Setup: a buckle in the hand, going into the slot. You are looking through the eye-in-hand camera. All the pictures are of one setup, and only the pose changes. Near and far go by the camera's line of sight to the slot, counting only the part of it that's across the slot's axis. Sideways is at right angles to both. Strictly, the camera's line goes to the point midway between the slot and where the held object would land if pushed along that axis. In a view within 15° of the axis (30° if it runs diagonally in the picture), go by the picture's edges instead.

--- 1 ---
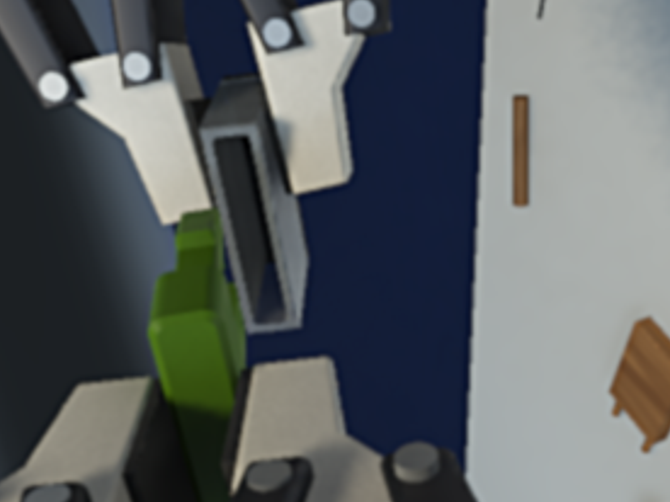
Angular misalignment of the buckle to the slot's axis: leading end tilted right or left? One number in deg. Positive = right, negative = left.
-6
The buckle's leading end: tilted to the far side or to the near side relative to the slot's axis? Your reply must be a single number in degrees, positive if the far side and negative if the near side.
3
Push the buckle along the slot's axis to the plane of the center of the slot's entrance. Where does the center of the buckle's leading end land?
[237, 244]
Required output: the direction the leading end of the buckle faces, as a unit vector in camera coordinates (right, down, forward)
[-0.18, -0.51, 0.84]

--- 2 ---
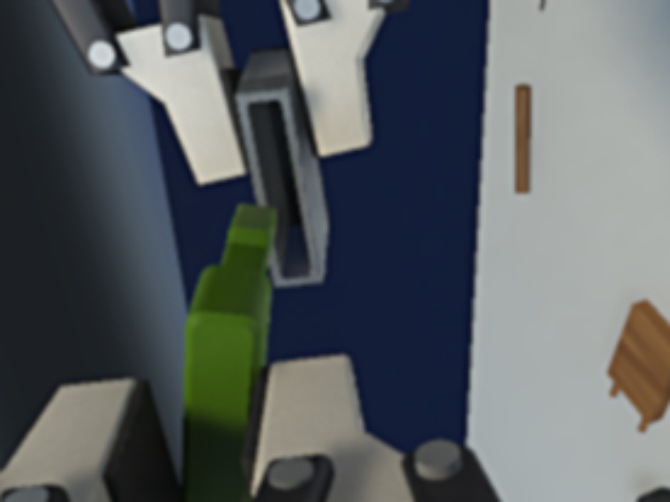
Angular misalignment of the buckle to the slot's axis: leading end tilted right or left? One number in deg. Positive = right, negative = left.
0
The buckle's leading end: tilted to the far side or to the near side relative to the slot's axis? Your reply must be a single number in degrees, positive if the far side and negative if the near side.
1
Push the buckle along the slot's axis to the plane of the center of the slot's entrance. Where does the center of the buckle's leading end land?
[272, 203]
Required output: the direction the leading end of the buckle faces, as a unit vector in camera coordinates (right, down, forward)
[-0.06, -0.53, 0.85]

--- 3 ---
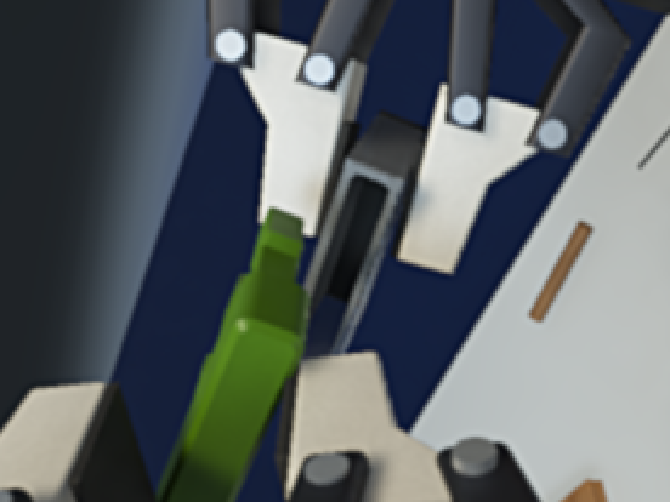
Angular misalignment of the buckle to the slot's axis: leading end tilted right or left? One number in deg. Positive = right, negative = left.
-11
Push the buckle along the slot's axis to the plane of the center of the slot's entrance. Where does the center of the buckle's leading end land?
[271, 269]
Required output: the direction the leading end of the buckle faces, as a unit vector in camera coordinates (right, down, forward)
[-0.07, -0.53, 0.84]
